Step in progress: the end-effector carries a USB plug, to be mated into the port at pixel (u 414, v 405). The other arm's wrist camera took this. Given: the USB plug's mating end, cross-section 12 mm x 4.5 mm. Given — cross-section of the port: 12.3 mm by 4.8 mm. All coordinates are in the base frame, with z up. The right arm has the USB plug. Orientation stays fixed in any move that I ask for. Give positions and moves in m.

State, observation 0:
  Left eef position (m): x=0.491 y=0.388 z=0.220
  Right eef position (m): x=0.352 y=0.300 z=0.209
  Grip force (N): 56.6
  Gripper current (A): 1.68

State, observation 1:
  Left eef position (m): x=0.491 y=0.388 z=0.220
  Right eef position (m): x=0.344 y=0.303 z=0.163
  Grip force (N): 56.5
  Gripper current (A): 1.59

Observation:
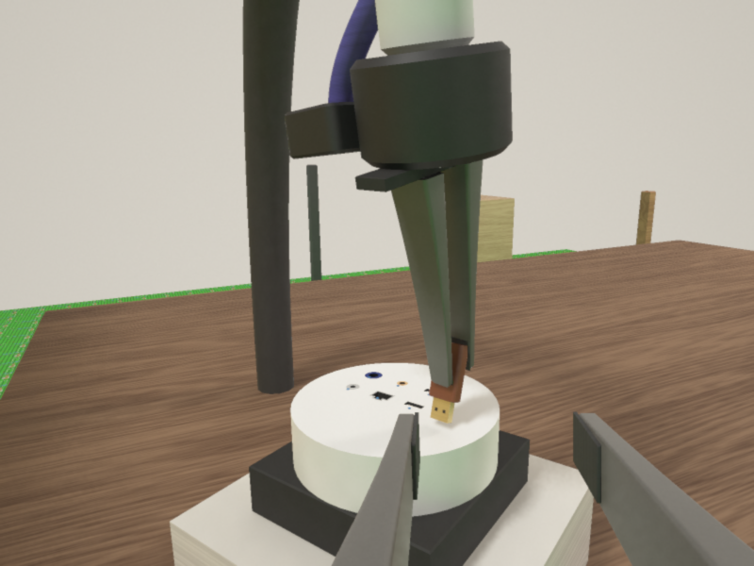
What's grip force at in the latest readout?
56.5 N
